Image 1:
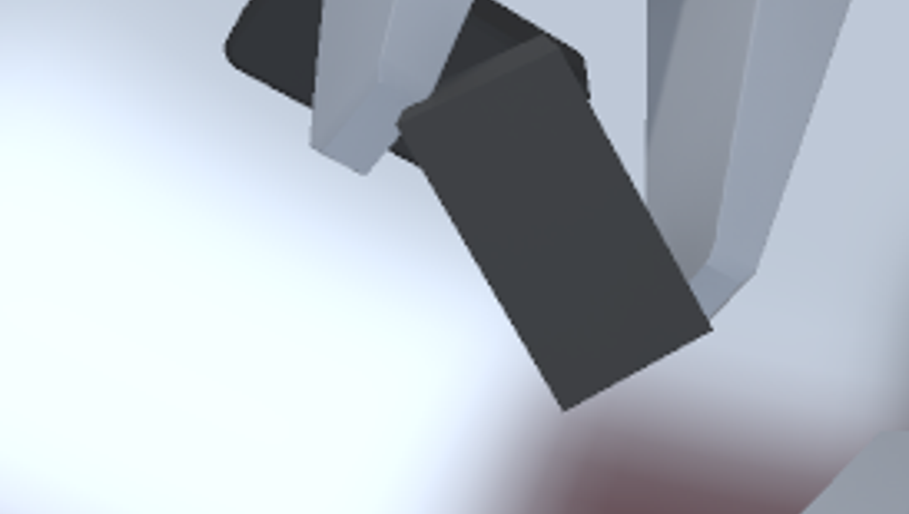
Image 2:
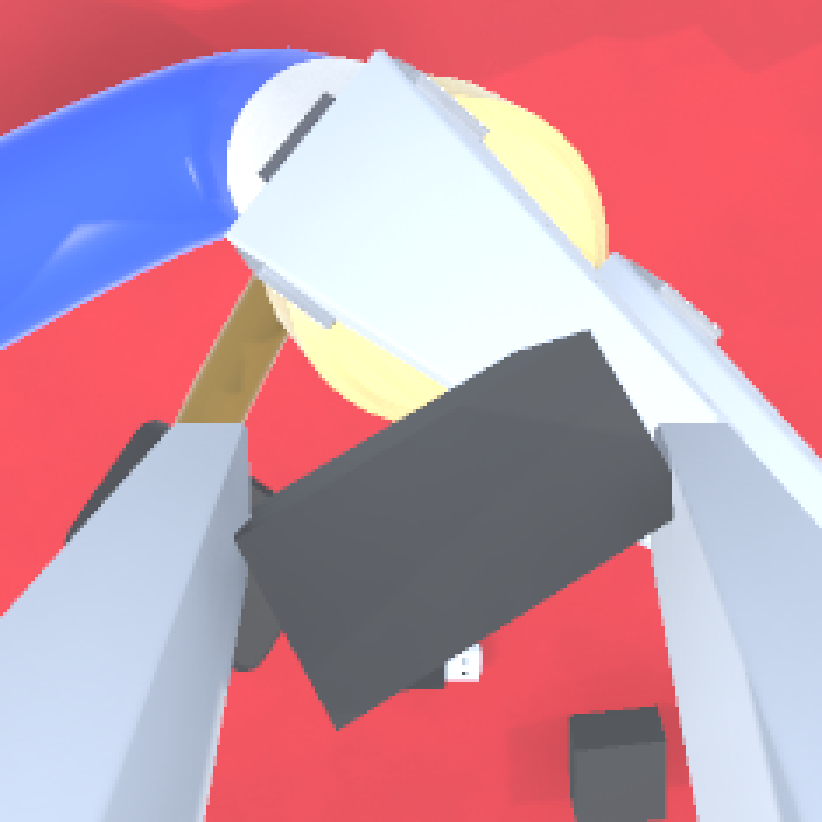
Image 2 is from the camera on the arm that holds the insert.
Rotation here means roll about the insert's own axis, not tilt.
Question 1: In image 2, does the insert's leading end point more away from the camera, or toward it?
Away
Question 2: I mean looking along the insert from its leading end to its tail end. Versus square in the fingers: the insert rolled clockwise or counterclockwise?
Clockwise
